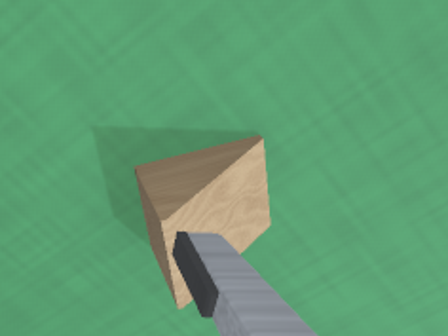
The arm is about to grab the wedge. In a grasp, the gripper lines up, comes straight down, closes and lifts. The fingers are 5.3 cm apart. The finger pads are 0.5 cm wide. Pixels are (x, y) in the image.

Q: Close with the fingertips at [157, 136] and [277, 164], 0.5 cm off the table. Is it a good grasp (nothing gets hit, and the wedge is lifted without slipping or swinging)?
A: No
